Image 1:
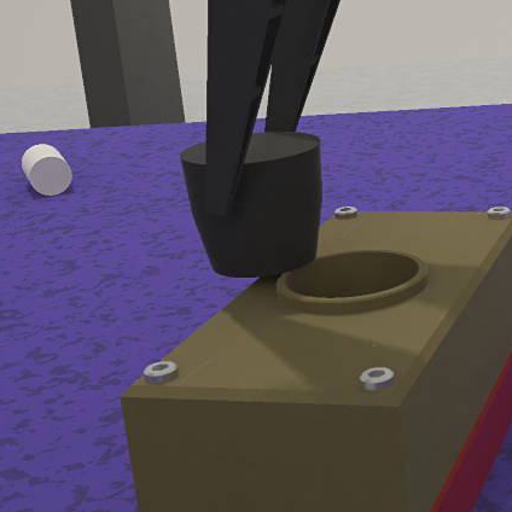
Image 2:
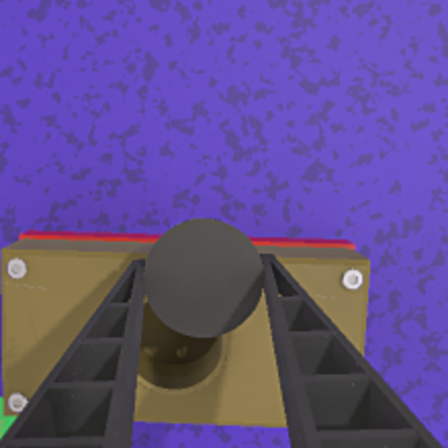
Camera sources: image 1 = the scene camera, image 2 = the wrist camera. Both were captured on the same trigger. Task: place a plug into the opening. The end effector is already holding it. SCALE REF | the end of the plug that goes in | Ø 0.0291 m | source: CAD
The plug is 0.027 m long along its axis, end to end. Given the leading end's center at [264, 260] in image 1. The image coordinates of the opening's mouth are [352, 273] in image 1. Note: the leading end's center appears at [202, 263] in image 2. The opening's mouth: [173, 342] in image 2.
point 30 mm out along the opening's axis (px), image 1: [338, 141]
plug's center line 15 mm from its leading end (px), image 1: [257, 197]
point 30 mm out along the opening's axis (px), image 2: [169, 372]
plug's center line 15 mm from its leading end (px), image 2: [203, 271]
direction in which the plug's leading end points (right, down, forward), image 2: [0.06, -0.16, 0.99]
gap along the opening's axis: 0 mm
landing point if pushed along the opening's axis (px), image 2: [202, 263]
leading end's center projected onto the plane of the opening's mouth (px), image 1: [264, 260]
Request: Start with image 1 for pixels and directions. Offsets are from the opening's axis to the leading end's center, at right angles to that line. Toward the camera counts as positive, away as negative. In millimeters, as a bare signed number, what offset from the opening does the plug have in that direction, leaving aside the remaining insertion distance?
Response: -17
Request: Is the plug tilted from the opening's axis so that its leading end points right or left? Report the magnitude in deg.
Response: 0°
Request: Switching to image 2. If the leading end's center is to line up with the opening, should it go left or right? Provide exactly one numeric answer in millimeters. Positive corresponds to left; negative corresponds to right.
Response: +8
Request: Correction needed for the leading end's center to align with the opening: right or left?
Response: left
